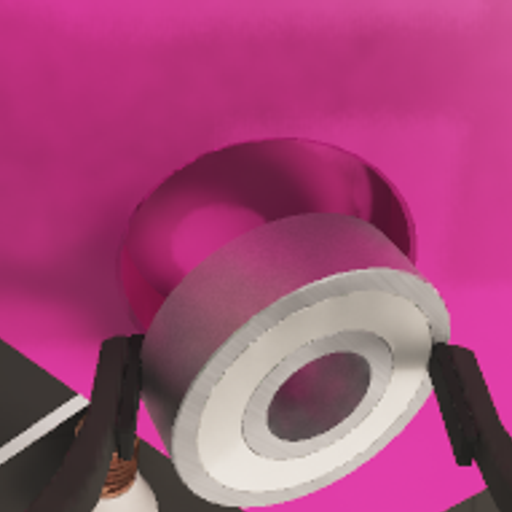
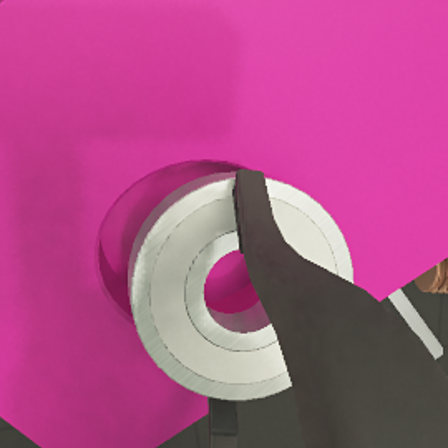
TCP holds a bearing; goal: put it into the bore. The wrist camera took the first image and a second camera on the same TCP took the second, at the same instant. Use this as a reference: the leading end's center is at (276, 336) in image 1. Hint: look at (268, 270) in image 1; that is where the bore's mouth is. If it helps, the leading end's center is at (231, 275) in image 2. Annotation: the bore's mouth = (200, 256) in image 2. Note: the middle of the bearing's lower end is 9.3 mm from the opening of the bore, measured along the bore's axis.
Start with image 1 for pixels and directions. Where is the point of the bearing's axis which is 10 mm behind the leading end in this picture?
(306, 378)

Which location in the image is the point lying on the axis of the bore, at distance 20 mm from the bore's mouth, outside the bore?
(285, 355)

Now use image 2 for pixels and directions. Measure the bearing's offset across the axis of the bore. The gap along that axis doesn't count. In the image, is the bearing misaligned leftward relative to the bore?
No

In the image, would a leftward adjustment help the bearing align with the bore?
Yes

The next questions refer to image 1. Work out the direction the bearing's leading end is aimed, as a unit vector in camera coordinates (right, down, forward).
[-0.44, -0.56, 0.70]

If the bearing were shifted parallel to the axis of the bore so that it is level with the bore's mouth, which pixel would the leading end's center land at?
(269, 298)

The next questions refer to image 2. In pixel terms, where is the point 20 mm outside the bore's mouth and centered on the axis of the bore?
(212, 305)

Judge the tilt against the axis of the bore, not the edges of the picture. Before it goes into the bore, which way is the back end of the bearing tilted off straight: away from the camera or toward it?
The back end is tilted 18.2° toward the camera.

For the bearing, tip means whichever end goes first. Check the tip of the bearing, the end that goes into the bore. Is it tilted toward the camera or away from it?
Away from it

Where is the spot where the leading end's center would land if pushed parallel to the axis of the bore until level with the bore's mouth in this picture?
(225, 254)

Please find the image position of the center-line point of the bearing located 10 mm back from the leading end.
(241, 285)

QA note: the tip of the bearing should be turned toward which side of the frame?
Right

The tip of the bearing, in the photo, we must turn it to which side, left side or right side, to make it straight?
right
